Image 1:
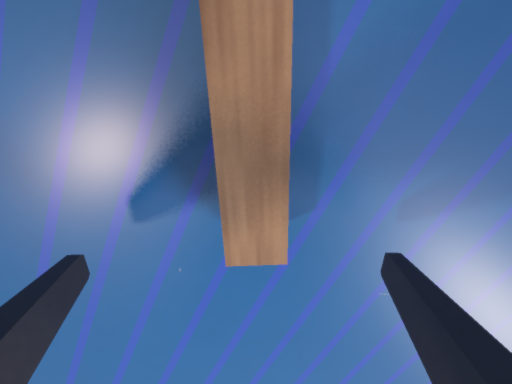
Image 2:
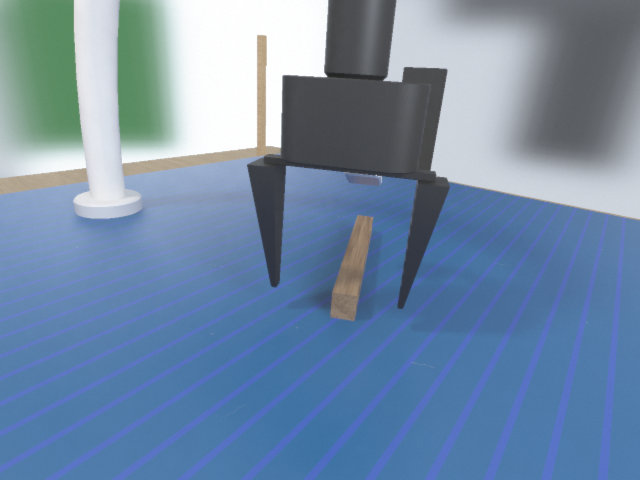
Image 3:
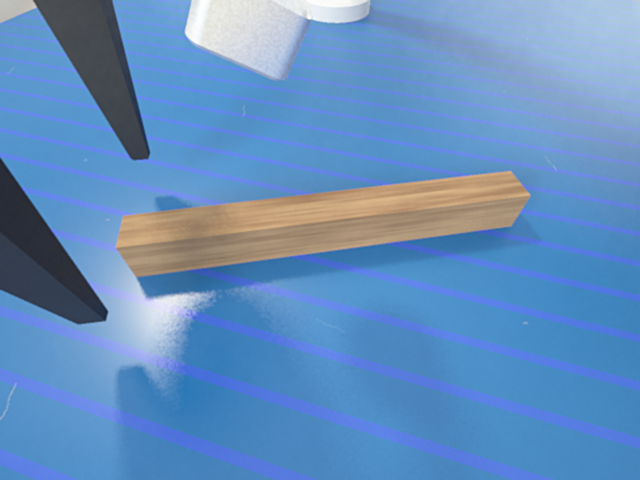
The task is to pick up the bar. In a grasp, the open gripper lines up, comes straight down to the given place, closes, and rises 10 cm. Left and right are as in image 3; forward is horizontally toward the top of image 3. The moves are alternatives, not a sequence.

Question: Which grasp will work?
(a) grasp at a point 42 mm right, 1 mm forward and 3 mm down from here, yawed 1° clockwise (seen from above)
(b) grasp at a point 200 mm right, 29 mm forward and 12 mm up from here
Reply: (a)

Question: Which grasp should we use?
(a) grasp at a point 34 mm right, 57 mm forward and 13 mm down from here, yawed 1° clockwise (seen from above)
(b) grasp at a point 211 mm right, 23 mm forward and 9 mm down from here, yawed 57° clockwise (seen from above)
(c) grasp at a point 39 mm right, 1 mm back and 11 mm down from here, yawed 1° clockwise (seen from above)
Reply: (c)

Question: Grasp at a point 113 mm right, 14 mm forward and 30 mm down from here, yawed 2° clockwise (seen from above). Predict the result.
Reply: A finger hits the table on the way in.

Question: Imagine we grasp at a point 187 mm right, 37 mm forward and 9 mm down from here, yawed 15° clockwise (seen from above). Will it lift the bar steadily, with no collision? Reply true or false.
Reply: false

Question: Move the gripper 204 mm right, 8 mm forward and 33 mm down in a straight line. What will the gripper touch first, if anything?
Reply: The table

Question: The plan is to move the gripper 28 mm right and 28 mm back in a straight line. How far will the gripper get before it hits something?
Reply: All the way
